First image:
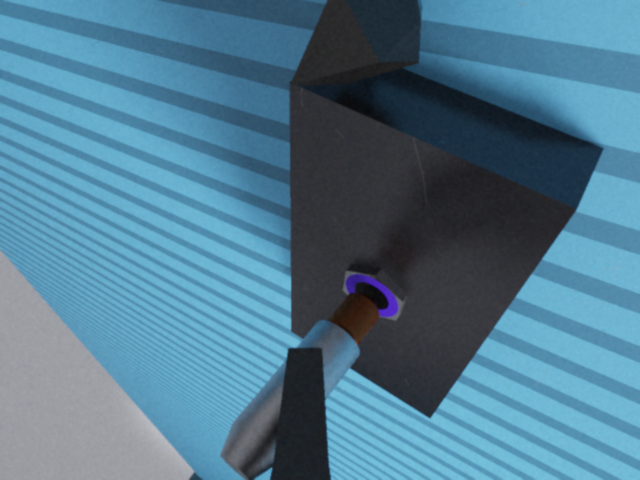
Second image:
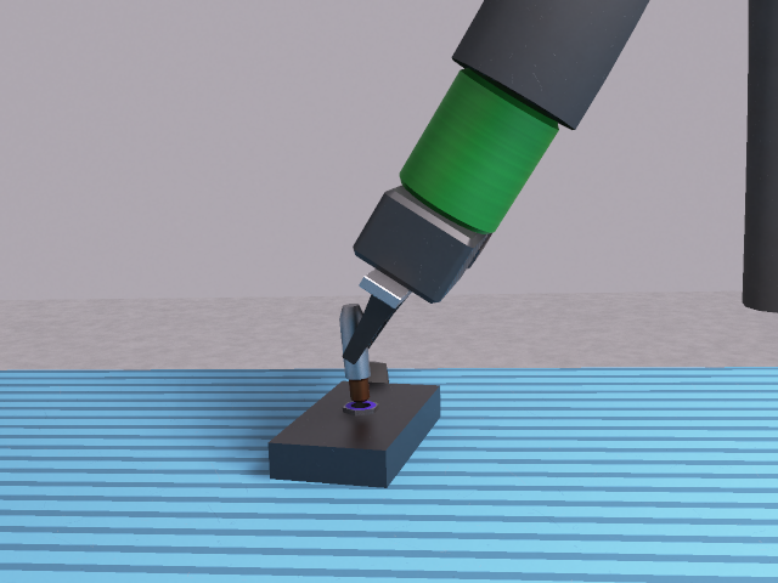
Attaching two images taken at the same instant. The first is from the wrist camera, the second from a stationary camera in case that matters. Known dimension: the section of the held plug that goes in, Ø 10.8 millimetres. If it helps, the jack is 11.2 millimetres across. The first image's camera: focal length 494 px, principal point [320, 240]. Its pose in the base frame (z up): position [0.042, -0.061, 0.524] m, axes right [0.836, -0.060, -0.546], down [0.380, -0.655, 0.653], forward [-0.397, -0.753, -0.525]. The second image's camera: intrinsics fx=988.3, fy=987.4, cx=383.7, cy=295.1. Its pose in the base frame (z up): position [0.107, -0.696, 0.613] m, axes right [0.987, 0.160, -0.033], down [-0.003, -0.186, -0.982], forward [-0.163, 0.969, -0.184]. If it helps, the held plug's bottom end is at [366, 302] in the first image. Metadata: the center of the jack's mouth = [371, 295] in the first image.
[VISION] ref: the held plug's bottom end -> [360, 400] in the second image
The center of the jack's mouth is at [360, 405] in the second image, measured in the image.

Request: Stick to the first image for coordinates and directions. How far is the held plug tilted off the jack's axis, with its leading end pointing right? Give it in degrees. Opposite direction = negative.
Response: 3
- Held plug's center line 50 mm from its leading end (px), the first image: [247, 452]
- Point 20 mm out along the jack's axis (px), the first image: [333, 350]
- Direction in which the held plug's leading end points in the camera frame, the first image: [0.60, -0.63, 0.50]
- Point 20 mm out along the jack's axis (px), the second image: [359, 370]
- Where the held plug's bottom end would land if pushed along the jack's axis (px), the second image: [360, 405]
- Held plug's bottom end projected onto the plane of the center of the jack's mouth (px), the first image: [371, 295]
